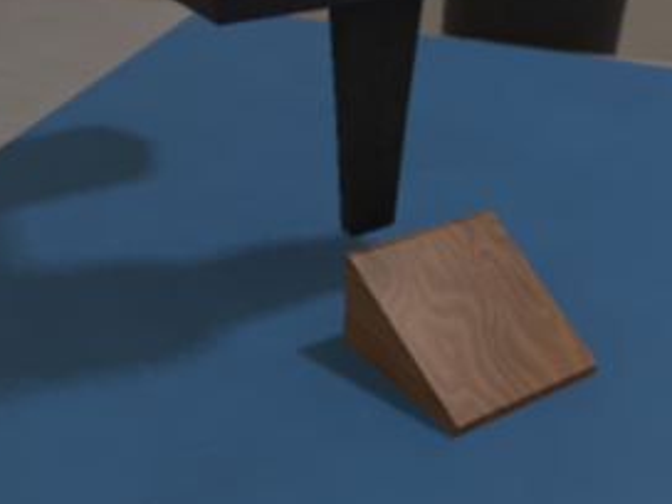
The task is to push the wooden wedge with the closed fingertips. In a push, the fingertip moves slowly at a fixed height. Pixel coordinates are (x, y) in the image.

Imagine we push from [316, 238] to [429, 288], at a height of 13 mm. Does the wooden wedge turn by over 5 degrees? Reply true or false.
false
